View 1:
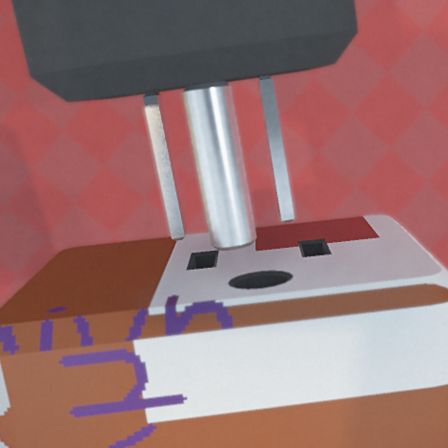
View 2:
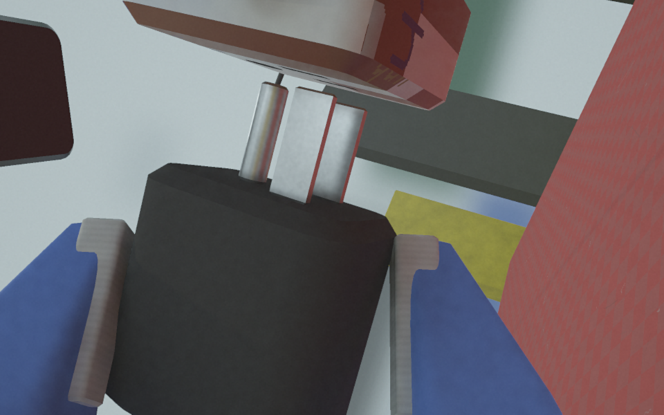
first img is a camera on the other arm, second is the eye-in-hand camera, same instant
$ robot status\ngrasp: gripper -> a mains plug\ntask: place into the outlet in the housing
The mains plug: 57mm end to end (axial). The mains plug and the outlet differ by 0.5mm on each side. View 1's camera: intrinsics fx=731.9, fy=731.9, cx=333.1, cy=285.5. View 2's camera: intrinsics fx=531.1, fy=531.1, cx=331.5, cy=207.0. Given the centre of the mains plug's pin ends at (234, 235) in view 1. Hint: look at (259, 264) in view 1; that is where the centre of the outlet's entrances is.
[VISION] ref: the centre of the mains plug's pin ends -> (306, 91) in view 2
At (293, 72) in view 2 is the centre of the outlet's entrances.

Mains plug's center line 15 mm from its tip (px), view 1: (209, 98)
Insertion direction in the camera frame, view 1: [0.08, 0.95, 0.29]
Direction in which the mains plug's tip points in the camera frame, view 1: [0.14, 0.95, 0.28]
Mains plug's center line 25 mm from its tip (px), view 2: (268, 239)
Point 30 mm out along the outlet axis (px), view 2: (253, 241)
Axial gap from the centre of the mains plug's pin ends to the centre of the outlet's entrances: 2.6 mm
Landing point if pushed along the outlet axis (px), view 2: (310, 75)
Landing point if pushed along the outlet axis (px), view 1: (237, 257)
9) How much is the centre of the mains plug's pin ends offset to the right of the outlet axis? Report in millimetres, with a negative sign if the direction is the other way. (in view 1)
-2.4
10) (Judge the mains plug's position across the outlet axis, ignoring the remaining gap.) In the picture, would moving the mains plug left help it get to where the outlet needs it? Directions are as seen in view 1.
No
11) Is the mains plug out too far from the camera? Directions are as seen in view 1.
Yes
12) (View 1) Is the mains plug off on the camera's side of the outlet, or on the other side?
the other side
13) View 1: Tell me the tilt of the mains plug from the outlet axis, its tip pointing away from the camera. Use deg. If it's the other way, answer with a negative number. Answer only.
-1
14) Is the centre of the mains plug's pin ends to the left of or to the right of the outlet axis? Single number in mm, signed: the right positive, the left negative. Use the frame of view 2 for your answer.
2.7
